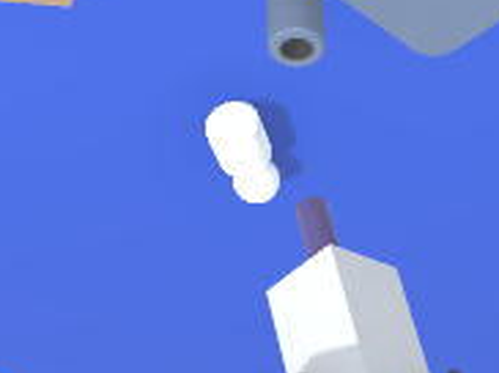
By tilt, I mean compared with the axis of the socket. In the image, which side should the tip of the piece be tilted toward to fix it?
Right
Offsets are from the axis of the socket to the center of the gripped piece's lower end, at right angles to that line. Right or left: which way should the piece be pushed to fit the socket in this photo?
It should be pushed to the left.
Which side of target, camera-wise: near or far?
Far.
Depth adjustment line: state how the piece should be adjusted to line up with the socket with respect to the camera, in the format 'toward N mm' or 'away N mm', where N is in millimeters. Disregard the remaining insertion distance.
toward 2.2 mm
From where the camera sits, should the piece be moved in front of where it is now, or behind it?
in front
